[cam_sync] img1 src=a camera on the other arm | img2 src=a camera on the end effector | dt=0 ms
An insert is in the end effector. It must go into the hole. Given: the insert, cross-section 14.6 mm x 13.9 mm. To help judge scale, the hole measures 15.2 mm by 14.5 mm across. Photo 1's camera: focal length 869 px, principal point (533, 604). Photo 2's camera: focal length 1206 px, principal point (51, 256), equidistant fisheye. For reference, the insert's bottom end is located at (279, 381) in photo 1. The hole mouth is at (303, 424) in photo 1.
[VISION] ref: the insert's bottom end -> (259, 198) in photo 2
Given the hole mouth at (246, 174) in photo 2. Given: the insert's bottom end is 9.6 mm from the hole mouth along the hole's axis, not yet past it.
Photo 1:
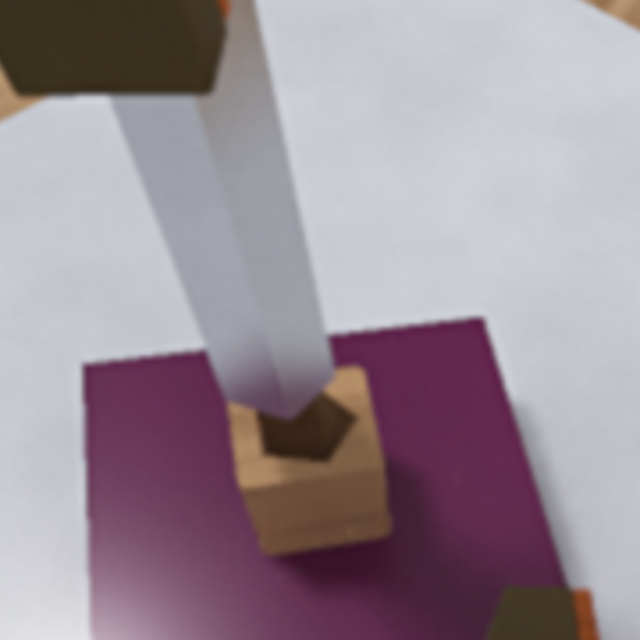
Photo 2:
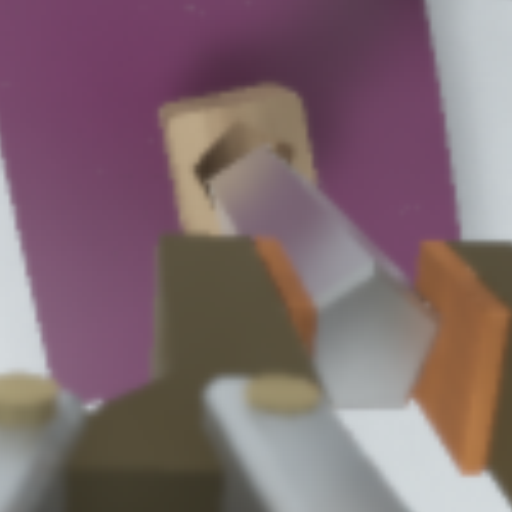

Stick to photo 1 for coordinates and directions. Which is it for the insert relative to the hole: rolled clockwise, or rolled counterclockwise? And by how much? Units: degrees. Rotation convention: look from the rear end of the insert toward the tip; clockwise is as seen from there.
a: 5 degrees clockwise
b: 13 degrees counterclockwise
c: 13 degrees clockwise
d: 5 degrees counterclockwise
c
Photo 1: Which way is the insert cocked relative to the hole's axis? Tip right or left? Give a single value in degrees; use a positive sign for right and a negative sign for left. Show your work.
Tip at (279, 381)
30 mm back along its center line: (221, 185)
If it were straight, that would be at (232, 183)
The difference has a component of 11.2 px left
At about 9.8 px/mm, that's 11.2 / 9.8 = 1.1 mm
Its rear end leans asin(1.1 / 30) = 2° that way, so its tip points right
Answer: 2
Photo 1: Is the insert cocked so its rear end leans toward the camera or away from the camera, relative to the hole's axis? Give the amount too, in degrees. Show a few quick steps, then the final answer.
If it were straight, the insert would be seen about 43° from end-on
It's seen about 43° from end-on
Its rear end leans 43 - 43 = 0°
Answer: 0 degrees
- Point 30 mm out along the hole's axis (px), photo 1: (266, 255)
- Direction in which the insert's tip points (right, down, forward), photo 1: [-0.05, 0.46, 0.89]
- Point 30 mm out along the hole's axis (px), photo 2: (279, 213)
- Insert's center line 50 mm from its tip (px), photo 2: (339, 308)
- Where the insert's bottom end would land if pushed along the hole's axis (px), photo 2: (249, 186)
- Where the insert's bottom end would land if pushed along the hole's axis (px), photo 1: (290, 427)
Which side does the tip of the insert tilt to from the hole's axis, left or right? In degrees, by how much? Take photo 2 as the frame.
Left, 1 degree
